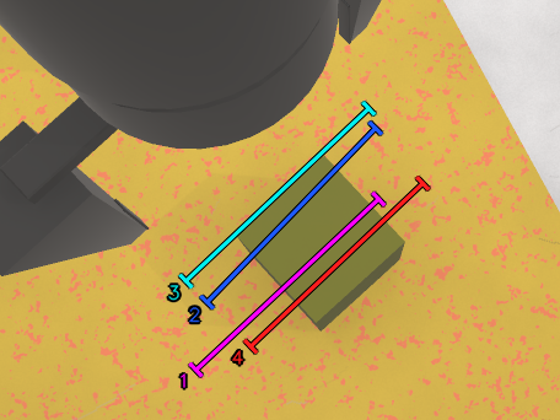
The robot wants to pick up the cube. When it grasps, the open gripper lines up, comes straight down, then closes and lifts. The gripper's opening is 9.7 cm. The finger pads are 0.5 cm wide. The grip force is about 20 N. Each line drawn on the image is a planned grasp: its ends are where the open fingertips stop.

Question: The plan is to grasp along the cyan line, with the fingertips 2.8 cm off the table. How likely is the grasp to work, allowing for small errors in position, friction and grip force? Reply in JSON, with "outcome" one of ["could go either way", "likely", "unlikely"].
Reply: {"outcome": "unlikely"}
